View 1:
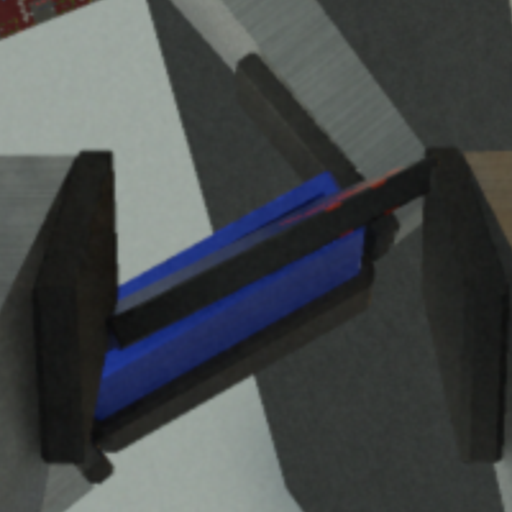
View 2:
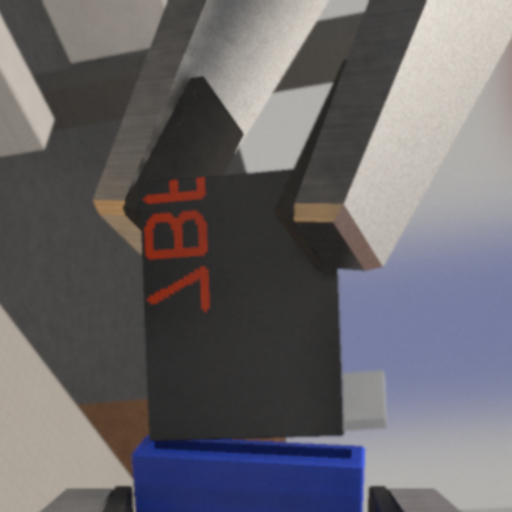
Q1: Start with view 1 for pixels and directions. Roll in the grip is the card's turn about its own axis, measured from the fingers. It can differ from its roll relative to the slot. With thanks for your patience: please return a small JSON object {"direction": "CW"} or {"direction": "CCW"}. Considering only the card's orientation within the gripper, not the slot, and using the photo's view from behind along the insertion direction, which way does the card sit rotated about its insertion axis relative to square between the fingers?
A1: {"direction": "CCW"}
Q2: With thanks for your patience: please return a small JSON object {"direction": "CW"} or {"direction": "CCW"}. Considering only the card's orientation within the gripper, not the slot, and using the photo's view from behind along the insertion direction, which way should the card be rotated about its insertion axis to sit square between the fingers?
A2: {"direction": "CW"}
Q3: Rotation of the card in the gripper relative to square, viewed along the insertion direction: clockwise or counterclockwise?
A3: Counterclockwise
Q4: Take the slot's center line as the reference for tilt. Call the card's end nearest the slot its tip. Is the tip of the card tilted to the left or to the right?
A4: The tip is tilted to the left.
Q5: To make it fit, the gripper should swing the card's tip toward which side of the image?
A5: Right
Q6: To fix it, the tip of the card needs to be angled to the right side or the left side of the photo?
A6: It needs to be angled to the right side.
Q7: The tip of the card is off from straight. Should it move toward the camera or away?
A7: toward
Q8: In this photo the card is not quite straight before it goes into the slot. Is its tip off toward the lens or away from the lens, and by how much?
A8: Away from the lens, 16°
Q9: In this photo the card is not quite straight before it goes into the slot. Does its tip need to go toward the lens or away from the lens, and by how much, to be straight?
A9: Toward the lens, 16°
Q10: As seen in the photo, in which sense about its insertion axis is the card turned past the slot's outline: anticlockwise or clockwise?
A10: clockwise
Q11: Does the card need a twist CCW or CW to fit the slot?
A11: It needs a 2° twist CCW.
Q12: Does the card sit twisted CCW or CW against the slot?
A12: It sits twisted 2° CW.
